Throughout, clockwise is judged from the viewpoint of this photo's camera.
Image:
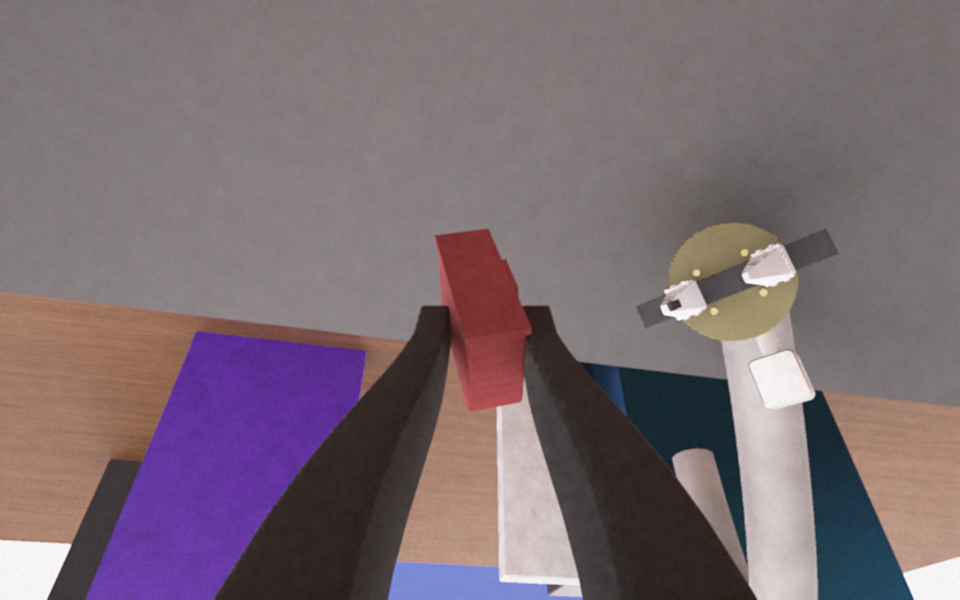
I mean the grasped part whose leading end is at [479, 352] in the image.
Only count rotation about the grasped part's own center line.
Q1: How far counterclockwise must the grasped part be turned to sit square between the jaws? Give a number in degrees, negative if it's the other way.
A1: -13
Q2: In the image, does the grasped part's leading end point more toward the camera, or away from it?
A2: Away
